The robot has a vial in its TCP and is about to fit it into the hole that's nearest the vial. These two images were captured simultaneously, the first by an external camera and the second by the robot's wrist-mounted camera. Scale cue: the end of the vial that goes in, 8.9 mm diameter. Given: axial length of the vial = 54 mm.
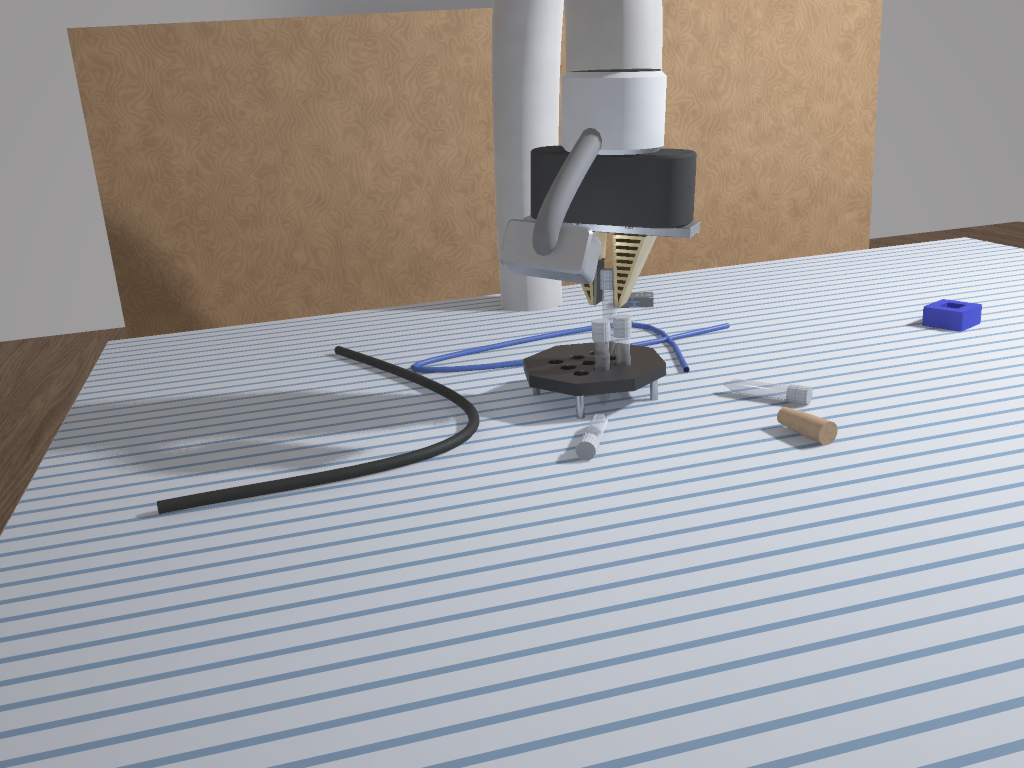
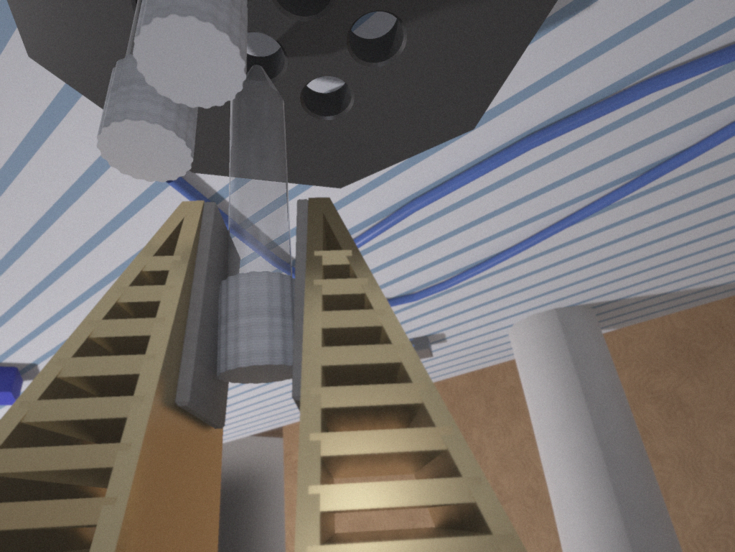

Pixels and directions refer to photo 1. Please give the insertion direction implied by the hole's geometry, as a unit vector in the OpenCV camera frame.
[0.06, 0.95, 0.31]

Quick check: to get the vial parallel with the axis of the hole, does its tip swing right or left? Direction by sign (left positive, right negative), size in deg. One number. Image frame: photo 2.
-1

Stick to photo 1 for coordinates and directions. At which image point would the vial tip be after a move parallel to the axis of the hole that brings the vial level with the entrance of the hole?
[609, 358]

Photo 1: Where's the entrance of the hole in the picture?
[609, 358]

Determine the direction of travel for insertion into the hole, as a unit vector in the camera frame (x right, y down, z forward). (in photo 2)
[-0.11, -0.88, 0.47]

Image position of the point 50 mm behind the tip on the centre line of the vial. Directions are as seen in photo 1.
[609, 275]

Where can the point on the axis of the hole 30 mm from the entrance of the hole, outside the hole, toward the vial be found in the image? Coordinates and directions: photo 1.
[608, 312]

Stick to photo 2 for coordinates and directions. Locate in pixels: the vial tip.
[257, 70]

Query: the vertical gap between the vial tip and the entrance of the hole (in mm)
2.5 mm

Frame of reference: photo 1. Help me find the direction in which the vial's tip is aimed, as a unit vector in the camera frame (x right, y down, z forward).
[0.03, 0.97, 0.24]

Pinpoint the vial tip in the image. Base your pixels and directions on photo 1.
[609, 354]

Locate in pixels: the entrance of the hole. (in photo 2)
[257, 59]

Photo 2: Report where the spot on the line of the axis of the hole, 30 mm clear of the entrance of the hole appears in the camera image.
[256, 192]

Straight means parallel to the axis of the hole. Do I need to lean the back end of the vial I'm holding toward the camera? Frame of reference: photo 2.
Yes.

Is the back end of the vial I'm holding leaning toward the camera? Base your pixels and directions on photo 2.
No.

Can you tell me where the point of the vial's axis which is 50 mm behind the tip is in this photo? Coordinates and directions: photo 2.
[261, 344]

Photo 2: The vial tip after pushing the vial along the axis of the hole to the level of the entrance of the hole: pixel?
[257, 60]

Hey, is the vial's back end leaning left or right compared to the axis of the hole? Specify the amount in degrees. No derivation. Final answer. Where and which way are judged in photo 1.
Right, 1 degree
